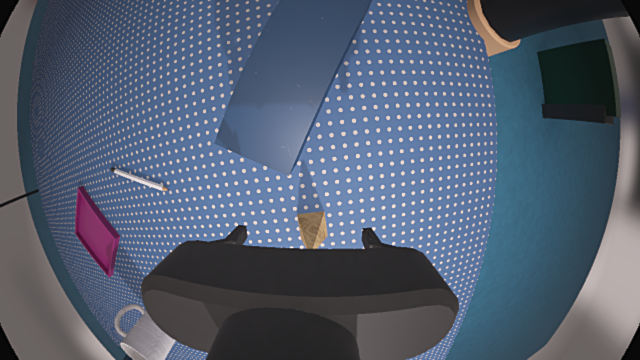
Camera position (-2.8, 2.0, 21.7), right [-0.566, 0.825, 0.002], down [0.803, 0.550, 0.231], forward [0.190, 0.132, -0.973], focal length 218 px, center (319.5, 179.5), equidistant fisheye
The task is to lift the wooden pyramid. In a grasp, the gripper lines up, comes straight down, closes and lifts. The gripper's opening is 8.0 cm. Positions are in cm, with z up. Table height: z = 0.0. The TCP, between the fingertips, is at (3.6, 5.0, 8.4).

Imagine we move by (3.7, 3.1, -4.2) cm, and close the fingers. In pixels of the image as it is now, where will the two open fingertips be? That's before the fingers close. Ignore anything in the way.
(271, 255) and (354, 257)

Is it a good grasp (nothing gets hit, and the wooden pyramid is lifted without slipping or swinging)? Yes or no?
No

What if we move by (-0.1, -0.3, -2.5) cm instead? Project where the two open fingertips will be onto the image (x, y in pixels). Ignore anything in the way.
(253, 214) and (353, 216)

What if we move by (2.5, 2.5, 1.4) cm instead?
(257, 281) and (369, 283)

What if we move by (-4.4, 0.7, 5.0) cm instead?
(271, 219) and (447, 217)

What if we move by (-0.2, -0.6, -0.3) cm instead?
(242, 223) and (356, 225)
